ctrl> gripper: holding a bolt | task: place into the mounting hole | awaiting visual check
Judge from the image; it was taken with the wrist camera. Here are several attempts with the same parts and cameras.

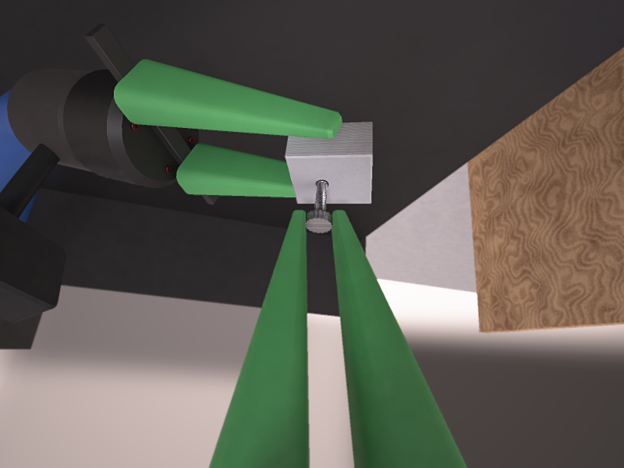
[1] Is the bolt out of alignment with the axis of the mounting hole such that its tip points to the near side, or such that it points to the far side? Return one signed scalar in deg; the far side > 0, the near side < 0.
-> 0

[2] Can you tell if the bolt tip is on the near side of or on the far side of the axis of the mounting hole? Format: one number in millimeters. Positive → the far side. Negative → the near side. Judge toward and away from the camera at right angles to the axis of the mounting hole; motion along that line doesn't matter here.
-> 0

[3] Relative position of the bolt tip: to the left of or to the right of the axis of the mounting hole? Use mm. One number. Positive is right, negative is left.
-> 0

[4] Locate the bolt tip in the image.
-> (322,184)

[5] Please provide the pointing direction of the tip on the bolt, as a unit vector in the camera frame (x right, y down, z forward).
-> [0.09, -0.86, 0.51]

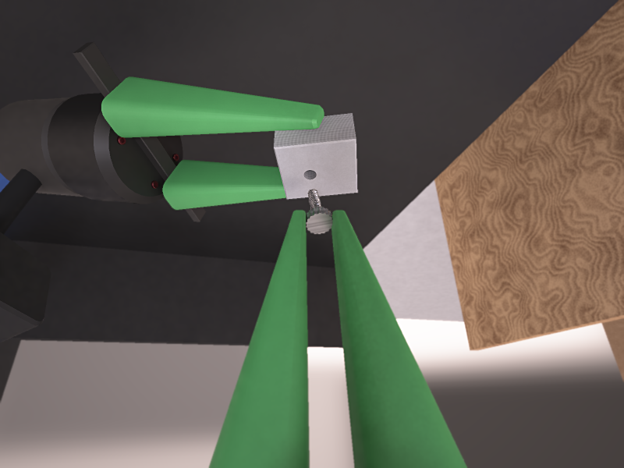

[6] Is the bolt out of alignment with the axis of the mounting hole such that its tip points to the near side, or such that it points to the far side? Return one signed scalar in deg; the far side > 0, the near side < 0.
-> 10

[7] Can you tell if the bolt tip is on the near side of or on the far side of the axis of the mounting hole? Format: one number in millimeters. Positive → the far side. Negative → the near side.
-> 3

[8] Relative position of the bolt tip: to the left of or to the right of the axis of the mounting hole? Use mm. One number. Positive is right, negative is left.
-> 1

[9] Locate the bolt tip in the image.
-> (312,192)

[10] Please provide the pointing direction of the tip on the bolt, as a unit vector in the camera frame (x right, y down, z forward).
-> [-0.13, -0.67, 0.73]

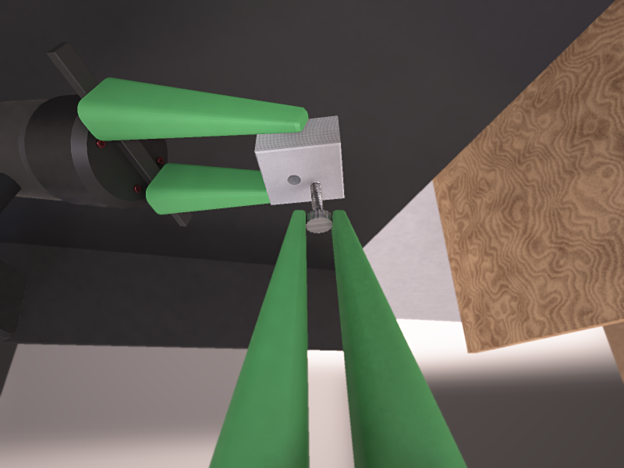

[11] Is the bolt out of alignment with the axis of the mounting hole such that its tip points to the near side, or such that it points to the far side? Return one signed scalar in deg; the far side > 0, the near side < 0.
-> -5

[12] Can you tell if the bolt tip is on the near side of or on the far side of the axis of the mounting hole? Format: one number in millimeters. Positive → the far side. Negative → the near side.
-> 1

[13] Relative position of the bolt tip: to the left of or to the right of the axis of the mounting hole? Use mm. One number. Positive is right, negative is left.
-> 10

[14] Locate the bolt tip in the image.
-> (315,184)

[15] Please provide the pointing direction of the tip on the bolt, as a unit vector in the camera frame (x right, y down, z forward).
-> [-0.07, -0.84, 0.54]

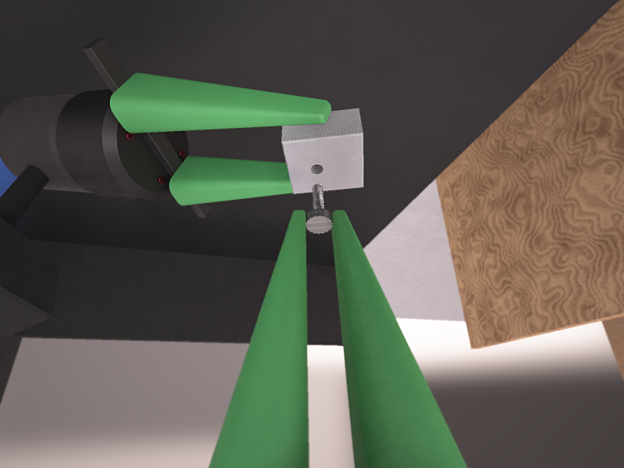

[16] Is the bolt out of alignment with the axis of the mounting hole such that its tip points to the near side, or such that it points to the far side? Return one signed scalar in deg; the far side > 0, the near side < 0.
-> 0

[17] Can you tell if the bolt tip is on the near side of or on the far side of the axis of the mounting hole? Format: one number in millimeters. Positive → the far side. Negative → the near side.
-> 0

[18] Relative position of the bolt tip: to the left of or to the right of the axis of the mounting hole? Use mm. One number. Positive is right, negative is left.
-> 0

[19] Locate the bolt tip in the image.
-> (317,187)

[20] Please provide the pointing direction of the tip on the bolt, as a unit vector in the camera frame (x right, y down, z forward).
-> [-0.02, -0.79, 0.62]

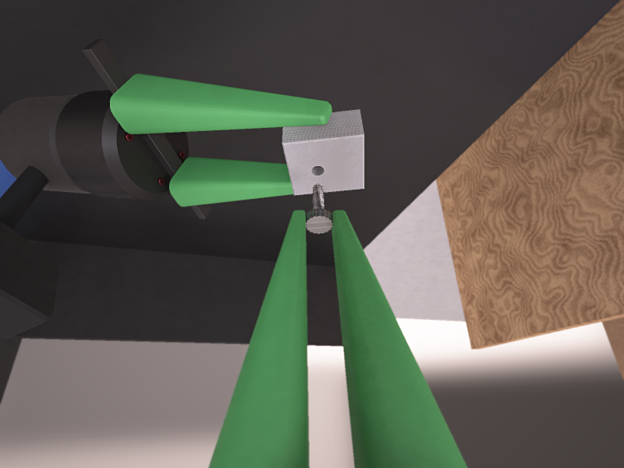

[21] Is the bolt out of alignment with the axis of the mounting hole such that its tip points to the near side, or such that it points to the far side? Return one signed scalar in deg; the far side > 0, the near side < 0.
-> 0

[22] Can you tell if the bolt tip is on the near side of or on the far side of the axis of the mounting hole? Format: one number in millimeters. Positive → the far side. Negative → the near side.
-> 0

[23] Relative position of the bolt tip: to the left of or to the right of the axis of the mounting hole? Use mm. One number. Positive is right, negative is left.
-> 0

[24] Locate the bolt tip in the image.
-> (317,187)

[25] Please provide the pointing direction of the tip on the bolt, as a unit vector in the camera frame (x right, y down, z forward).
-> [-0.01, -0.79, 0.62]

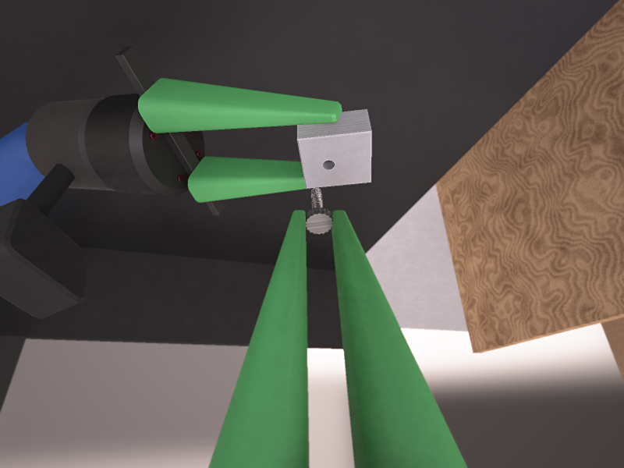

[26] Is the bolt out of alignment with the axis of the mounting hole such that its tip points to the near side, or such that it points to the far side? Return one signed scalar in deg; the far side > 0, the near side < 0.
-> 6

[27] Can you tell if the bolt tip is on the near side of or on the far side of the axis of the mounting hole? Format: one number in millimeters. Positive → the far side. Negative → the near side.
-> -6

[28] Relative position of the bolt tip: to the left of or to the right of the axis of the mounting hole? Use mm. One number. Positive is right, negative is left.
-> -7

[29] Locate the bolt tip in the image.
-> (316,191)

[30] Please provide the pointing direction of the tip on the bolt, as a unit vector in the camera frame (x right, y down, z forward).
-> [-0.05, -0.69, 0.72]

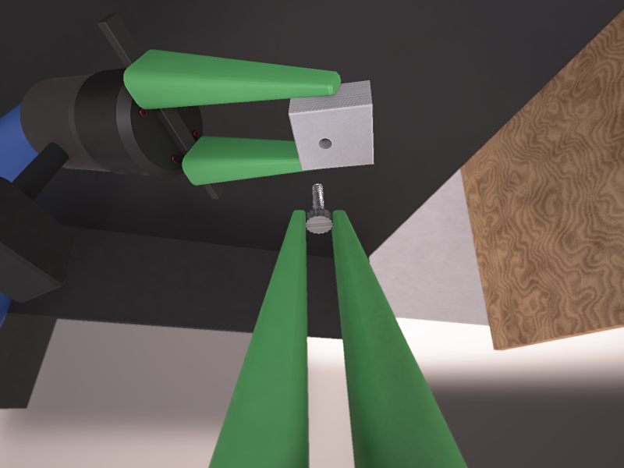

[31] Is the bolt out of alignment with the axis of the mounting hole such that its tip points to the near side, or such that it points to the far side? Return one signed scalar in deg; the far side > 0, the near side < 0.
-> 0

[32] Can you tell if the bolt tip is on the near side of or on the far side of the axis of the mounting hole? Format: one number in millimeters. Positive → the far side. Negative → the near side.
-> 10

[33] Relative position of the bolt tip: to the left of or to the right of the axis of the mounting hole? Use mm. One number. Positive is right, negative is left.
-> -3

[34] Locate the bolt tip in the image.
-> (317,187)

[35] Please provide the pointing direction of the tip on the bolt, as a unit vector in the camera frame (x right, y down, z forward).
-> [-0.02, -0.79, 0.62]
